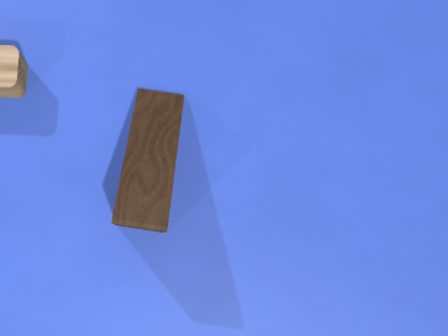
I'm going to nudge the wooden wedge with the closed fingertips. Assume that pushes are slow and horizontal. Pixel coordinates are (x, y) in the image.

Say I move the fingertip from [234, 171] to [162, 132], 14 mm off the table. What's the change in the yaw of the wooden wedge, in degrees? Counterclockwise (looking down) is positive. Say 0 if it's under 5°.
20
